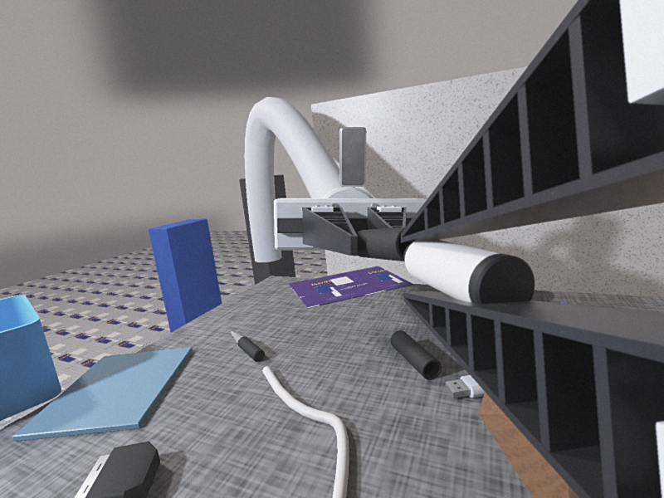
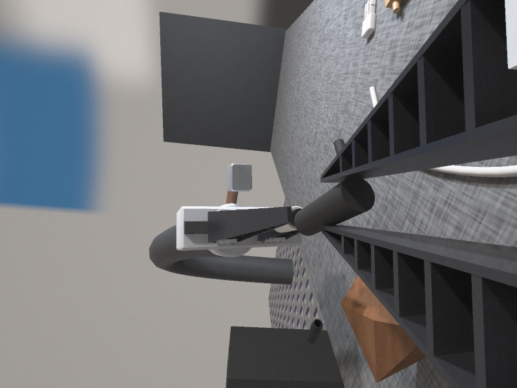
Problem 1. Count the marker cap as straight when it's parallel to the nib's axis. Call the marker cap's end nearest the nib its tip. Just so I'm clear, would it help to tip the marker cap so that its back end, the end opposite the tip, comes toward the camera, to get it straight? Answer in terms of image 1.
No
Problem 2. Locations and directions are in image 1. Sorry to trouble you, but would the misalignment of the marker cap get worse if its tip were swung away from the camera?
Yes
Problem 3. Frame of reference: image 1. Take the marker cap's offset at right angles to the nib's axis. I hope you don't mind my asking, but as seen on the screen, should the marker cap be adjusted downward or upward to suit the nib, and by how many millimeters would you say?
Downward, 4 mm
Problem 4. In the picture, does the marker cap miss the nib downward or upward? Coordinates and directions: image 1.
It misses upward in the picture.
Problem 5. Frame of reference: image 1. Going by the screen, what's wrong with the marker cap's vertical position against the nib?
It's high
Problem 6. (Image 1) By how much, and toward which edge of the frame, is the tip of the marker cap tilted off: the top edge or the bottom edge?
9° toward the top edge
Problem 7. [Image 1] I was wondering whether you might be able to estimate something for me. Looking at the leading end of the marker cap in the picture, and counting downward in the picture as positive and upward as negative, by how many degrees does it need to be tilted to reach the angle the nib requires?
+9°
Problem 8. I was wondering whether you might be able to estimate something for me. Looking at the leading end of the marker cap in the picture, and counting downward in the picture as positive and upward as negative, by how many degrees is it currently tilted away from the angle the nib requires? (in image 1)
-9°
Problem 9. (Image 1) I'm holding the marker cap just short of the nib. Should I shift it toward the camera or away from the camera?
I should shift it toward the camera.
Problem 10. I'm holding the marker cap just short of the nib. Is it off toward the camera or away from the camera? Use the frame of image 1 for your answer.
It's off away from the camera.
